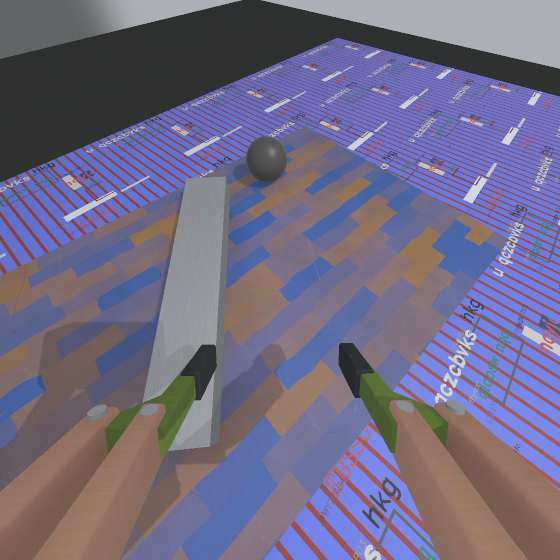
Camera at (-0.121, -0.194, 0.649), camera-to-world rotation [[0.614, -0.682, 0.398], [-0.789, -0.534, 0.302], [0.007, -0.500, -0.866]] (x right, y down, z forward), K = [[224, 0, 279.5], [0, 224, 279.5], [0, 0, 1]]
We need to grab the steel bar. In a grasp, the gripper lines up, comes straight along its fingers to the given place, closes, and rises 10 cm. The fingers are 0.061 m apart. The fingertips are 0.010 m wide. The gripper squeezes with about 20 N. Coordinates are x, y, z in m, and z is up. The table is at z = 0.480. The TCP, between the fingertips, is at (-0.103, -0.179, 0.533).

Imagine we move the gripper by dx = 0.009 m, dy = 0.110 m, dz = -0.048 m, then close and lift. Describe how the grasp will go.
A finger hits the steel bar on the way in.

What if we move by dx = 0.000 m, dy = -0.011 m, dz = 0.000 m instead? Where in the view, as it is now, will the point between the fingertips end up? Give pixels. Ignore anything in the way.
(295, 369)

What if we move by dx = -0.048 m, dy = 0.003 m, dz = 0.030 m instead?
(172, 456)

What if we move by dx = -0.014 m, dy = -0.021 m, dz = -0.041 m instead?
(291, 410)

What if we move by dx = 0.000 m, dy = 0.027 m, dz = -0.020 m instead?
(243, 333)
